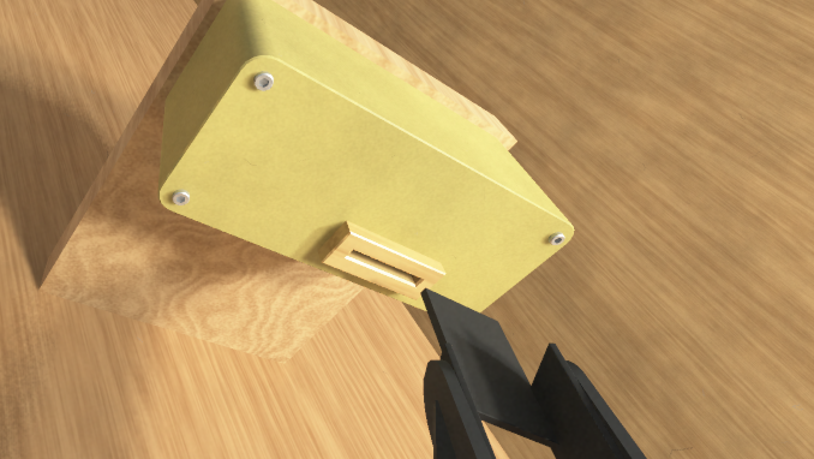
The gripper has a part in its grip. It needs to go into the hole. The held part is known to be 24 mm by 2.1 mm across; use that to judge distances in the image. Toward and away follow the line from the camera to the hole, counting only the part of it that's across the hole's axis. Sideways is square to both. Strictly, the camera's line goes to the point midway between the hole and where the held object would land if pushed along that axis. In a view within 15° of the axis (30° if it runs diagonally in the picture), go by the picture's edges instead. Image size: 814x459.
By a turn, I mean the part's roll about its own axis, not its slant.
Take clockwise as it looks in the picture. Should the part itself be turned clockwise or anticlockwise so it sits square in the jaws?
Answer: Anticlockwise
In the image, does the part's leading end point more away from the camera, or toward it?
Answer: Away
